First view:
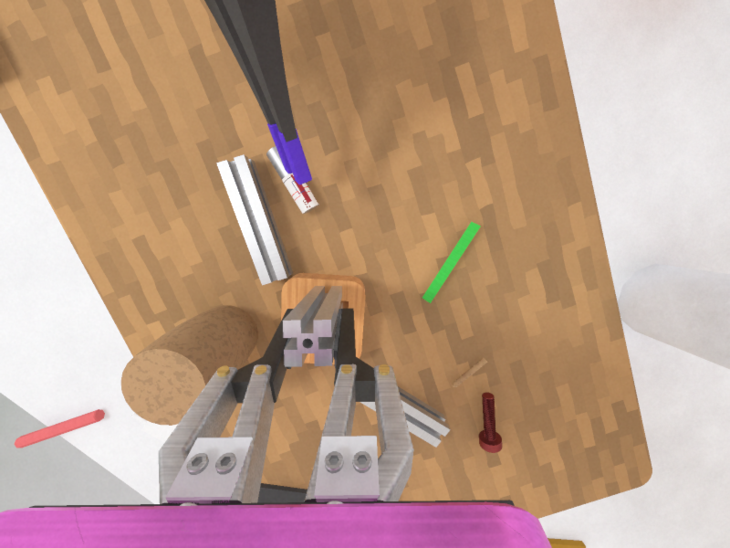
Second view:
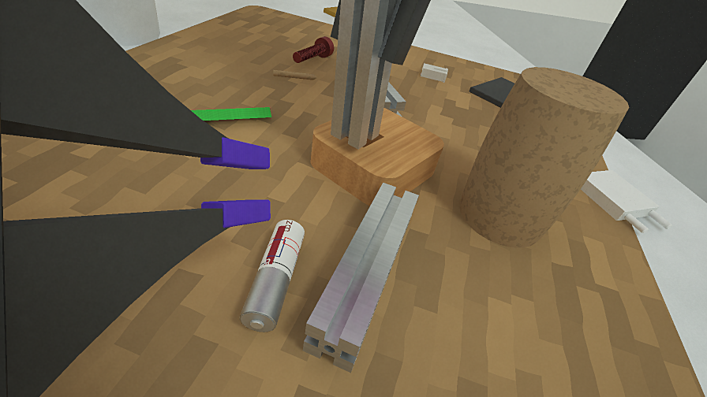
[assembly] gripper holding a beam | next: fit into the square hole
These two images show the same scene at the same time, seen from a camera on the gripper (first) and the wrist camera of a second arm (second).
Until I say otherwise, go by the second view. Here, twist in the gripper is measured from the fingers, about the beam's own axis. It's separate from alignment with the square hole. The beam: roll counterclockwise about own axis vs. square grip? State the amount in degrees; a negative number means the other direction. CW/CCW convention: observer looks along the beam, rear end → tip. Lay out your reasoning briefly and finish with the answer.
Across its tip, its midline runs from [341, 128] to [368, 142]
Square in the fingers, that would run from [341, 128] to [368, 142]
So it's rolled about 0°
Answer: 0
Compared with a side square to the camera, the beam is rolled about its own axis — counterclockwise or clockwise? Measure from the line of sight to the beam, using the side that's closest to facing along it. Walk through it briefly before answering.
Across its tip, its midline runs from [341, 128] to [368, 142]
Square to the camera, that would run from [337, 132] to [372, 137]
So it's rolled about 33° clockwise
Answer: Clockwise
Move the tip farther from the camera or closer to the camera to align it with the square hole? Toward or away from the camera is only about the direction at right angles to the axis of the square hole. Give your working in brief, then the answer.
The second view: tip at [354, 135], square hole at [361, 134]
The first view: tip at [328, 299], square hole at [334, 313]
Let g be the gap along the axis, d the offset away from the second view's camera, and s the offset to the right in the second view
s ≈ -3.8 mm
In the second view it looks -1.0 mm out along the axis: 0.86 g + 0.5 d = -1.0
In the first view it looks -6.9 mm across the axis (right is positive): 0.74 d - 0.68 s = -6.9
Solving: g = 6.3 mm, d = -12.8 mm
Answer: Farther
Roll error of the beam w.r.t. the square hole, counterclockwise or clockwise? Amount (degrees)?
4° counterclockwise
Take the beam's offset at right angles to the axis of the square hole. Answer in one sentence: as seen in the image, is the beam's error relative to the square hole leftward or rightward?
Its error is leftward.
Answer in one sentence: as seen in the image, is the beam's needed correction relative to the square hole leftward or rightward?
Its needed correction is rightward.
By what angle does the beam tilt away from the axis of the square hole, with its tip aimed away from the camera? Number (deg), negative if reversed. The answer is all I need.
3
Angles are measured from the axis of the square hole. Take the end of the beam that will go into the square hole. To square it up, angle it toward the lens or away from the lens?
Toward the lens
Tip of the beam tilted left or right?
Right
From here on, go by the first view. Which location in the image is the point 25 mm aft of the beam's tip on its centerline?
[325, 307]
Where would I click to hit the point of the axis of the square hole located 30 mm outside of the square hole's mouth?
[330, 327]
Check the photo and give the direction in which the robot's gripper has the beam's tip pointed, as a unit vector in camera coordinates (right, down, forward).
[-0.03, -0.11, 0.99]
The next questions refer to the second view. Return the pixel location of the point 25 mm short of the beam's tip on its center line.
[360, 95]
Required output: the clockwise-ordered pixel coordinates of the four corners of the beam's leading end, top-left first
[330, 134], [351, 121], [378, 135], [358, 149]
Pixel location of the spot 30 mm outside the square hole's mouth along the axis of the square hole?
[370, 88]
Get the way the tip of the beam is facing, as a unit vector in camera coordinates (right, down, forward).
[-0.11, 0.73, 0.68]
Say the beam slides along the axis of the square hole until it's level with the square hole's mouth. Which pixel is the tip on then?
[353, 144]
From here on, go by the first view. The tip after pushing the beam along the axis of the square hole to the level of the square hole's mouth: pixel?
[329, 297]
